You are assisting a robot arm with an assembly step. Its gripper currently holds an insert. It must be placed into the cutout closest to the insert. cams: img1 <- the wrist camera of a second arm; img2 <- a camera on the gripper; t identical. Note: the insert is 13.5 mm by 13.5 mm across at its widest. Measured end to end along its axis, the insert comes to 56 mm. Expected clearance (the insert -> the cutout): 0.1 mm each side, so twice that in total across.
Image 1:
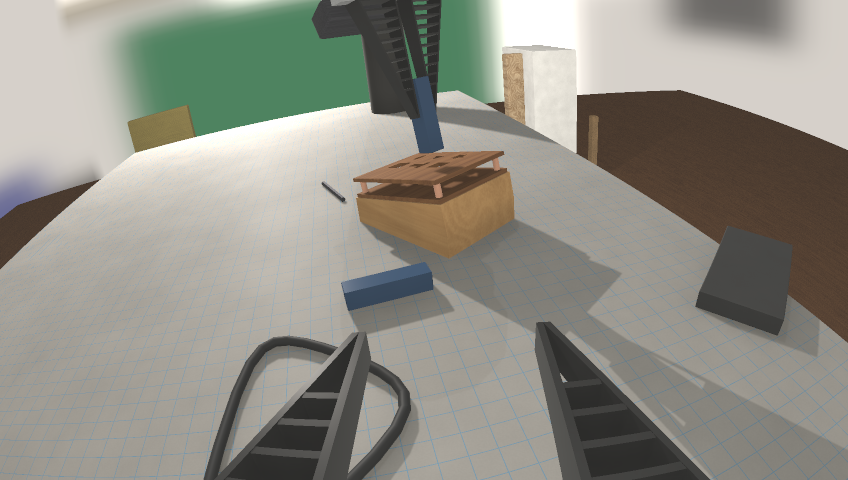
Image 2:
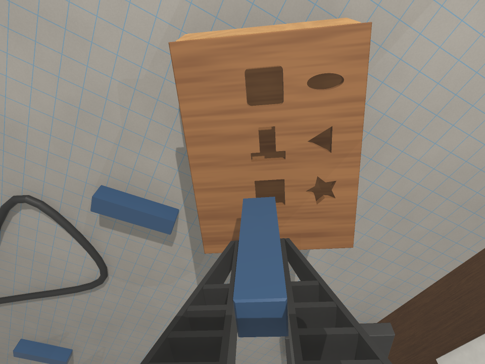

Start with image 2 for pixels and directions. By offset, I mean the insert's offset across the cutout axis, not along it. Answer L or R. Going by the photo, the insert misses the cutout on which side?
L

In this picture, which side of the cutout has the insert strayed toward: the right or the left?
It has strayed toward the left.

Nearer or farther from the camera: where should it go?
nearer
